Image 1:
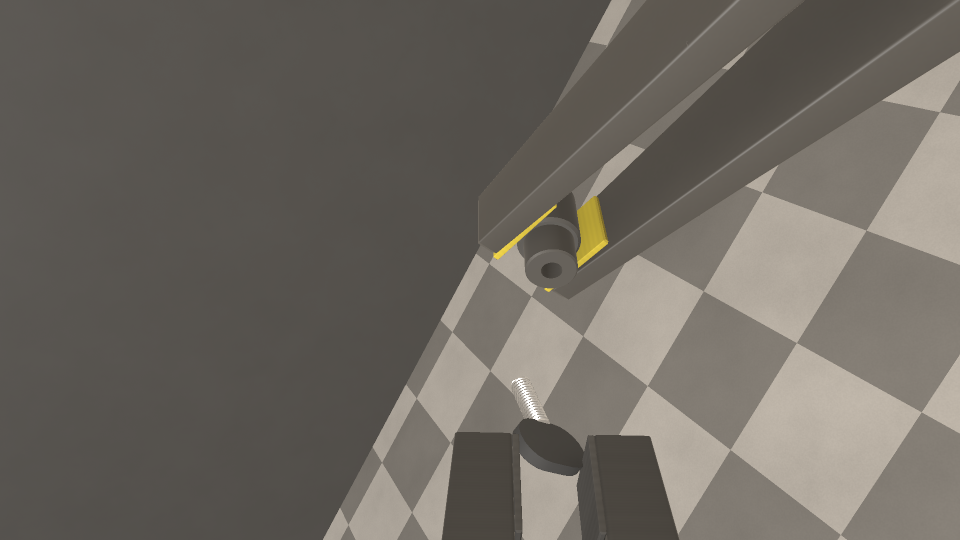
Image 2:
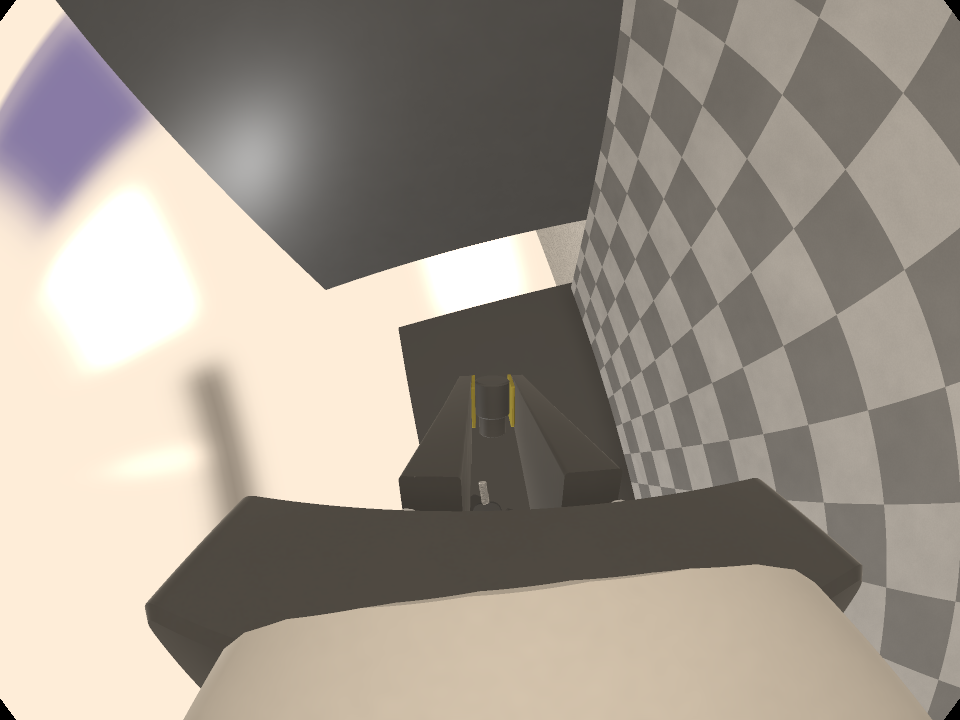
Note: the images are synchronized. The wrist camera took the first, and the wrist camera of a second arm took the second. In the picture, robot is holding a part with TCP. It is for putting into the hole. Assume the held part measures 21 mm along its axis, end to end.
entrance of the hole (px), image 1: [551, 270]
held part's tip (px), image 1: [520, 383]
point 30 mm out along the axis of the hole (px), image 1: [562, 380]
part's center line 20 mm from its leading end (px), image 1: [557, 467]
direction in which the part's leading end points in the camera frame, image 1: [-0.27, -0.56, 0.78]
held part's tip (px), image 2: [482, 482]
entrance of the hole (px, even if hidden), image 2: [492, 432]
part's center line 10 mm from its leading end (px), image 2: [485, 501]
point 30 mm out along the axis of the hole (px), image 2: [492, 489]
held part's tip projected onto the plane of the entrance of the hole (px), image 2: [481, 426]
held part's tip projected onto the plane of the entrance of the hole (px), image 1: [515, 275]
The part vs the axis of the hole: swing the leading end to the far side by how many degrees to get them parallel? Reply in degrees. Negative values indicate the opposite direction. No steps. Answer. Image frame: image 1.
-5
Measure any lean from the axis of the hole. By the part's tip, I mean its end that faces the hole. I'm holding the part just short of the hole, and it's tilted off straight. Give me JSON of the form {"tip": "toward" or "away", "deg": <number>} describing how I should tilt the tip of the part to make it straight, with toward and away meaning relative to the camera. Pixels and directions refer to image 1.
{"tip": "toward", "deg": 5}
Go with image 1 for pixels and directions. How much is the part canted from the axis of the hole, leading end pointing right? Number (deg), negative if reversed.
-17
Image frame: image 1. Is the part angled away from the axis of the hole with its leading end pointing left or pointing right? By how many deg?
left, 17°
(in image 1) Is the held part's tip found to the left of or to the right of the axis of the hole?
left
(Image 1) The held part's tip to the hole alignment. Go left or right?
right
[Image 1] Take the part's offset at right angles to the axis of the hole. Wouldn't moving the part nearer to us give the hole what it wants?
Yes
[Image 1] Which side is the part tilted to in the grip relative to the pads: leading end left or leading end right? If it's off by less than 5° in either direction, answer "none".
left
